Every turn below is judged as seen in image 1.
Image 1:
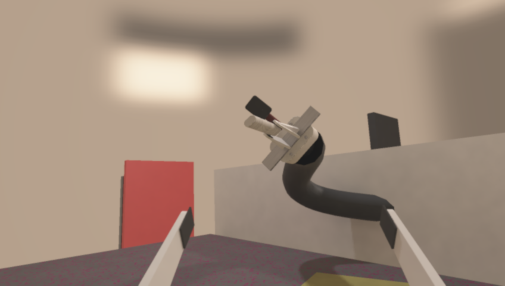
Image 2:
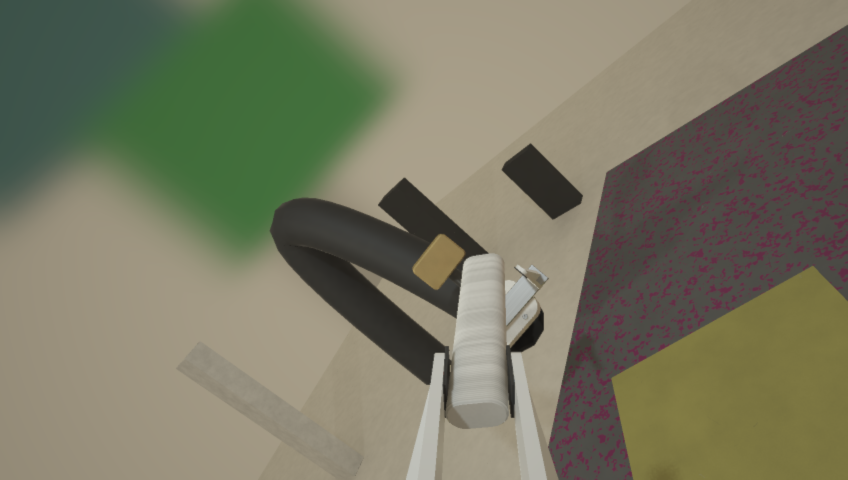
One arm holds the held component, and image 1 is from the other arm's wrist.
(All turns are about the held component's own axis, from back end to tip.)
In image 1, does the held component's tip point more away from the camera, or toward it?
Toward
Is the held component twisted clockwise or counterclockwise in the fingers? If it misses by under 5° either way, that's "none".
Clockwise
